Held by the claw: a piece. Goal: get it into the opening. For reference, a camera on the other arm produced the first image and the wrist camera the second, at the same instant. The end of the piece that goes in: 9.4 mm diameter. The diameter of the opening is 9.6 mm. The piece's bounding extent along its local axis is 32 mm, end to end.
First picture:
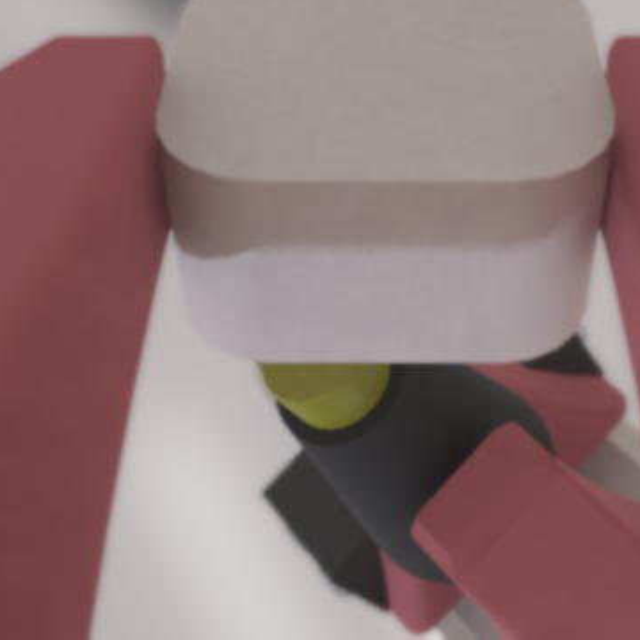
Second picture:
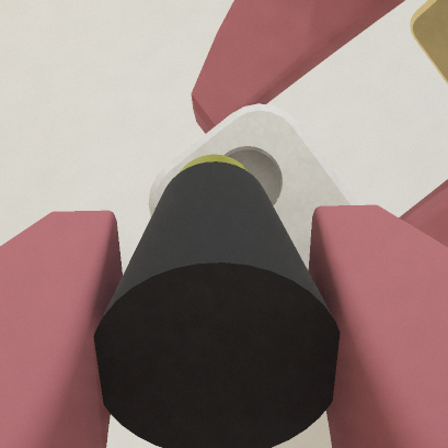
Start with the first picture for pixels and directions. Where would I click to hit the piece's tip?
(308, 348)
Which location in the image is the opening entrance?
(314, 262)
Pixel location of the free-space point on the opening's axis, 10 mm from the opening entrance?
(319, 358)
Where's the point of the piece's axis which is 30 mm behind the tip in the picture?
(449, 471)
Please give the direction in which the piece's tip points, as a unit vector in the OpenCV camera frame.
[-0.42, -0.52, -0.74]
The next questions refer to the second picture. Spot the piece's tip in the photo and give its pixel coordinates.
(213, 189)
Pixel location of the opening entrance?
(247, 182)
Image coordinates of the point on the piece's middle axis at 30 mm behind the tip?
(217, 354)
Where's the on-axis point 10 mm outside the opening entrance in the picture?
(246, 178)
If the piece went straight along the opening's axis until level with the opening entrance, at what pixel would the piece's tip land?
(219, 192)
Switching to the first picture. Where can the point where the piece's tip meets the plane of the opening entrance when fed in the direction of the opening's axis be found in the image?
(301, 225)
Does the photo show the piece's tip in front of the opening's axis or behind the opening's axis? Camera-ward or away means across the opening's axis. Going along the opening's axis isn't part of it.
Behind
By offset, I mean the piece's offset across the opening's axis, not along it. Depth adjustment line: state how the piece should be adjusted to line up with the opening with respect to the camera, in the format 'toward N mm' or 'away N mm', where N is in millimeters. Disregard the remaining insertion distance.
toward 4.0 mm
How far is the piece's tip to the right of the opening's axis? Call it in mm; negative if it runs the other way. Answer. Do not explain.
-0.8
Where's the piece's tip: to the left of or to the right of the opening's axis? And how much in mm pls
Left, 0.8 mm
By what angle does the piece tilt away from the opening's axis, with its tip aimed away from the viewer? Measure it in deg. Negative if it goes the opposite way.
-14
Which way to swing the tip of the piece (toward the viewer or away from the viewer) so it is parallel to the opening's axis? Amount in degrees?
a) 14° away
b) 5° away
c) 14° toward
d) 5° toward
a
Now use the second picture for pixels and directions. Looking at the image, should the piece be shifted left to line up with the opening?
No
